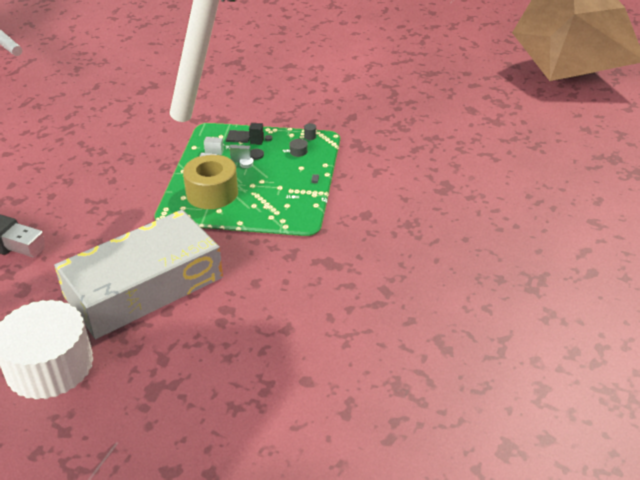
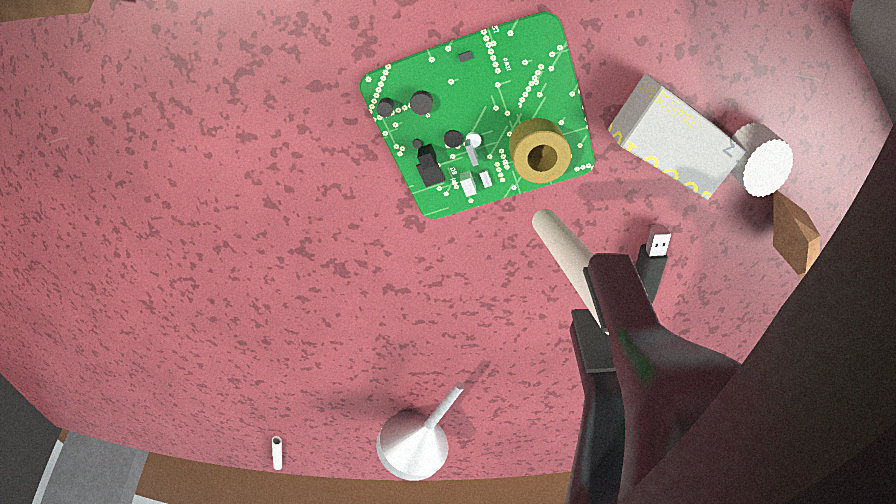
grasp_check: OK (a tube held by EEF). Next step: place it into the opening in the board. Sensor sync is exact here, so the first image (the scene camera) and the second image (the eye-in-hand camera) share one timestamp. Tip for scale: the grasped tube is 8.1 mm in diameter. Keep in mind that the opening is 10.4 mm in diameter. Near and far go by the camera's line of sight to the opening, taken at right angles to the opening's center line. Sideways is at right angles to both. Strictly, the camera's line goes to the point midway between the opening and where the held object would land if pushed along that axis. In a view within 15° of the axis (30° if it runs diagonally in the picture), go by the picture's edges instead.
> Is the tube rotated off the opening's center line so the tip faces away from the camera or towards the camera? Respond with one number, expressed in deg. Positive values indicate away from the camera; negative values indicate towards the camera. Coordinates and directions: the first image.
+13.6
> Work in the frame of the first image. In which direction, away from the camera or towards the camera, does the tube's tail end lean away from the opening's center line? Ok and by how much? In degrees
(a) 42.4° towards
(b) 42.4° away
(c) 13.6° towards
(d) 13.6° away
c
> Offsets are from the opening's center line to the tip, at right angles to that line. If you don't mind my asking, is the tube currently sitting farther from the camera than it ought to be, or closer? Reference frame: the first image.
farther
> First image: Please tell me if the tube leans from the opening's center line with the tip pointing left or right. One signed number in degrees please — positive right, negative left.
-15.1
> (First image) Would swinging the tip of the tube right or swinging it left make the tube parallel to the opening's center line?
right
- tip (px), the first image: (180, 114)
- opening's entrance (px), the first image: (209, 168)
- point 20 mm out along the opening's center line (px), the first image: (204, 124)
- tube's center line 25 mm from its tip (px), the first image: (192, 63)
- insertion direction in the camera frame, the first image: [0.01, 0.77, 0.64]
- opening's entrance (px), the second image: (542, 158)
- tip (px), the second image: (544, 221)
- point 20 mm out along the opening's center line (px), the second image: (554, 189)
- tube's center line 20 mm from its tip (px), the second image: (560, 241)
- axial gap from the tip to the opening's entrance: 20 mm
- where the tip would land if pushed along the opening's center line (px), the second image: (534, 187)
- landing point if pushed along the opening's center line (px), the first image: (187, 158)
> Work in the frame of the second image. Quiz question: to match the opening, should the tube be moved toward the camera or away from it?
Toward it
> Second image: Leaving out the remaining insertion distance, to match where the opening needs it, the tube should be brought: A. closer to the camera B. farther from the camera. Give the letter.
A
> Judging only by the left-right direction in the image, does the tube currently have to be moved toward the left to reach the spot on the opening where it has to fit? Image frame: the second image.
No
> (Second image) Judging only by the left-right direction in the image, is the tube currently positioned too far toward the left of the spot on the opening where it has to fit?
Yes
